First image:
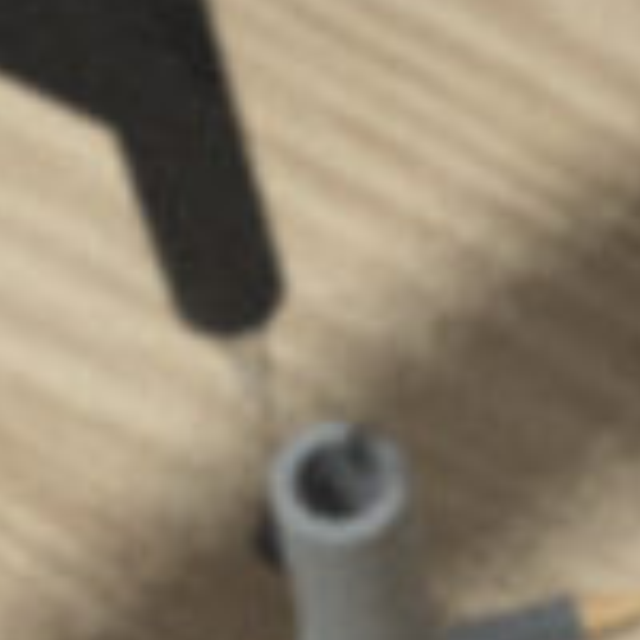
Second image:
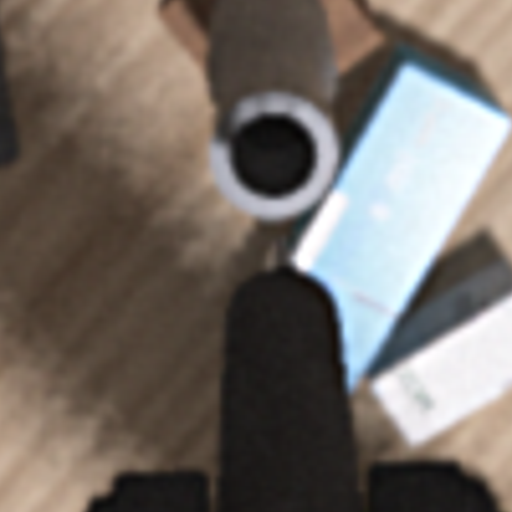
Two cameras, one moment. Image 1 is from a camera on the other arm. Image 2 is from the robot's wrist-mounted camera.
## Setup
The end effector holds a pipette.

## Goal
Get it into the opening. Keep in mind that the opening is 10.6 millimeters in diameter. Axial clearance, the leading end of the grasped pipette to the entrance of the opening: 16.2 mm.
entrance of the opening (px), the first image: [338, 480]
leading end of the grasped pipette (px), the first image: [268, 418]
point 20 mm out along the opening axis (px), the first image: [319, 389]
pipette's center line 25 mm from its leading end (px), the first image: [229, 292]
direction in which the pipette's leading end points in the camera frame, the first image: [0.00, 0.46, 0.89]
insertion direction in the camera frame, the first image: [-0.03, 0.46, 0.88]
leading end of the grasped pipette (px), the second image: [279, 241]
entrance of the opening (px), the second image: [273, 155]
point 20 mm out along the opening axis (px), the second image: [274, 199]
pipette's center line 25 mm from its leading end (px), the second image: [282, 320]
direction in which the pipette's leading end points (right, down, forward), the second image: [-0.04, -0.24, 0.97]
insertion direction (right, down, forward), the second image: [-0.04, -0.20, 0.98]
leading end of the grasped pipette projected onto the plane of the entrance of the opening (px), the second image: [278, 203]
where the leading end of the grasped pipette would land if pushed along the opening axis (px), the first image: [286, 491]
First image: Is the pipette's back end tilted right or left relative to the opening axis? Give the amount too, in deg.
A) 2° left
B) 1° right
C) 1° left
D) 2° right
A
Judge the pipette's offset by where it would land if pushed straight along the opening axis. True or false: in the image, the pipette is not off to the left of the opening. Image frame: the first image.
False
